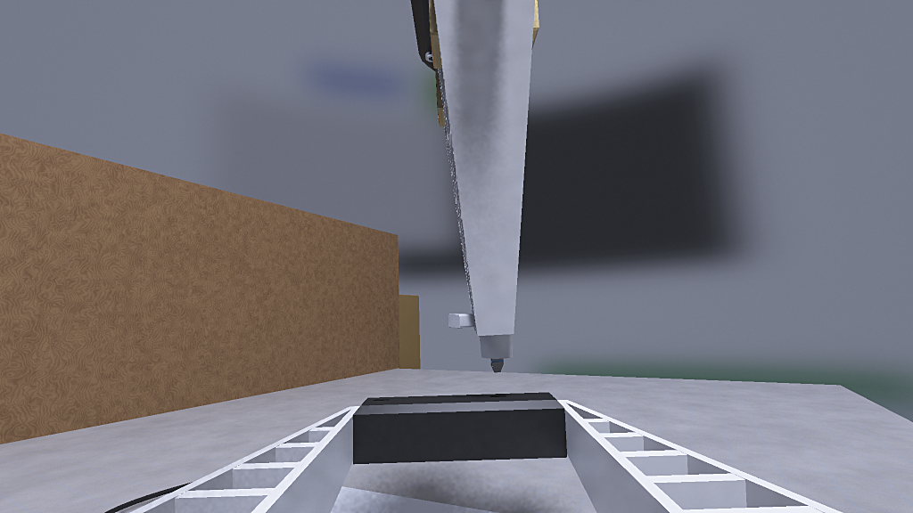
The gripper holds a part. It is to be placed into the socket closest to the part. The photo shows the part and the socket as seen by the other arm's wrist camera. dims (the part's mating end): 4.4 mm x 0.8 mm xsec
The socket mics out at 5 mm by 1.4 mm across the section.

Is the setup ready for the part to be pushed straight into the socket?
No. Tilt the part's back end 2° towards the camera, pivoting on its tip. Twist it 27° clockwise, as seen from its back end. Shift the part 1.7 mm away from the camera. Then guide it straight in.
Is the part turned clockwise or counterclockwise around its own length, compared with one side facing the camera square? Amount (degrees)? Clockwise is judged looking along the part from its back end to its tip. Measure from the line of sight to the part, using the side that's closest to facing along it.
Hard to tell from this view: probably between 21° counterclockwise and 54° counterclockwise. A closer look or another angle would help.
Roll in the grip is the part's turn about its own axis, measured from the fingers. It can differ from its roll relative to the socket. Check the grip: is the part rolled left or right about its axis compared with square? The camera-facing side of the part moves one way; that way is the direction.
right
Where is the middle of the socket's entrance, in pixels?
(498,396)
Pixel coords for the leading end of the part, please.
(497,372)
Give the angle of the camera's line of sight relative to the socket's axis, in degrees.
76°
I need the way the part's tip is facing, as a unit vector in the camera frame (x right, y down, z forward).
[0.01, 0.99, -0.12]
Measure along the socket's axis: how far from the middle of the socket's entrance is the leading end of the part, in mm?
7.7 mm
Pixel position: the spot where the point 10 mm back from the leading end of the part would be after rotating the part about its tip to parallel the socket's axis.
(496,339)
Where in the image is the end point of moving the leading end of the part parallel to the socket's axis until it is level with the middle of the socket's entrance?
(498,397)
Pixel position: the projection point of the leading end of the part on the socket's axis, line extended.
(497,371)
